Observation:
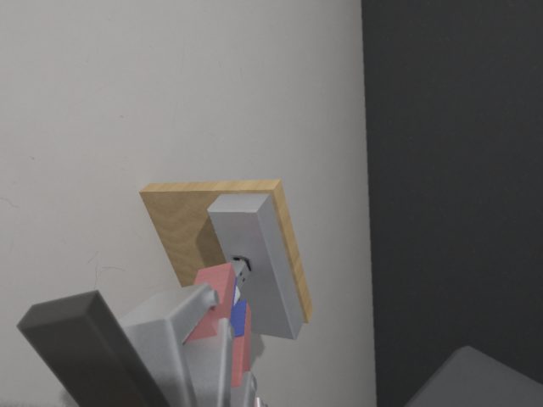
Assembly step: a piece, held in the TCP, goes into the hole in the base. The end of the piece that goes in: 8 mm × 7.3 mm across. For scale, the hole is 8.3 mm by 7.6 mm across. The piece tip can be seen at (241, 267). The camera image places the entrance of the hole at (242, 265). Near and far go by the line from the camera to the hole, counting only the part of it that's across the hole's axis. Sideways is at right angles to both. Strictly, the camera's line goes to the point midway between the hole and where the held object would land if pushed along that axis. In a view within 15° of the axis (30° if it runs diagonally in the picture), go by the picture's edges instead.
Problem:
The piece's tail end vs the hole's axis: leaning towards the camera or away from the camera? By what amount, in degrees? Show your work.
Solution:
If it were straight, the piece would be seen about 50° from end-on
It's seen about 54° from end-on
Its tail end leans 54 - 50 = 4° away from the camera, so its tip points towards the camera
Answer: 4° away

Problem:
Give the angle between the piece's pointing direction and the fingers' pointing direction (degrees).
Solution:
25

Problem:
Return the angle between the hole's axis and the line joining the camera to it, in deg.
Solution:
50

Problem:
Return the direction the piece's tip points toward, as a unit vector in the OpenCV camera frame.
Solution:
[0.39, -0.57, 0.72]

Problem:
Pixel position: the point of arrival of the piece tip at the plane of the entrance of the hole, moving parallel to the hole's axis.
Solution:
(242, 265)
